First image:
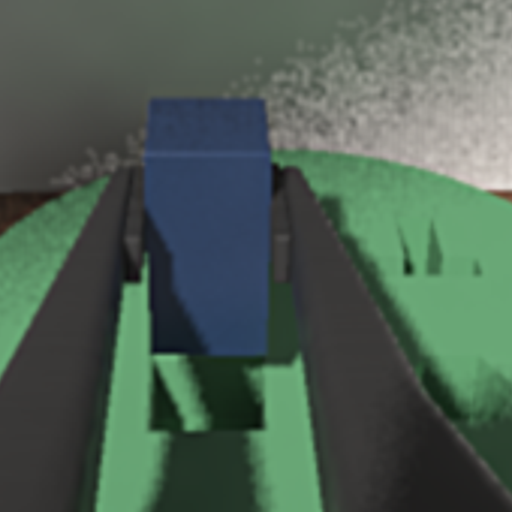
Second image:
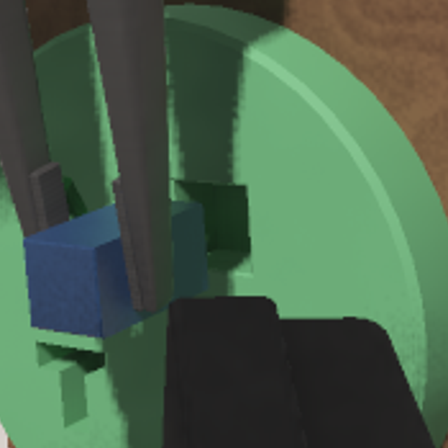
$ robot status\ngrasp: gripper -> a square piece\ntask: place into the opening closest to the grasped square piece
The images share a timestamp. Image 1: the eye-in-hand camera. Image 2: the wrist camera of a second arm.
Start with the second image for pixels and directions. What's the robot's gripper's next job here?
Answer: It's lined up and straight, so push it straight in.
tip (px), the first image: (207, 322)
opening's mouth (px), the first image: (207, 389)
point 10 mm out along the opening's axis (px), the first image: (207, 335)
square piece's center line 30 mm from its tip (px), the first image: (207, 135)
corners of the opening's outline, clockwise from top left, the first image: (153, 354), (261, 353), (266, 427), (148, 429)
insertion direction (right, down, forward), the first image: [-0.01, 0.88, 0.48]
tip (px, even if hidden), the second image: (171, 241)
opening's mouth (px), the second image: (211, 227)
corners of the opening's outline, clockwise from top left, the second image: (172, 180), (245, 186), (251, 274), (178, 265)
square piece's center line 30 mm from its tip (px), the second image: (67, 286)
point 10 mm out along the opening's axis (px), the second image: (180, 240)
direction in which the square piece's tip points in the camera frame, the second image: [0.63, -0.22, 0.74]
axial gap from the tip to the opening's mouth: 13 mm
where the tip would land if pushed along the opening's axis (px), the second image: (210, 225)
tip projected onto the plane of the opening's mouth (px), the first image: (208, 391)
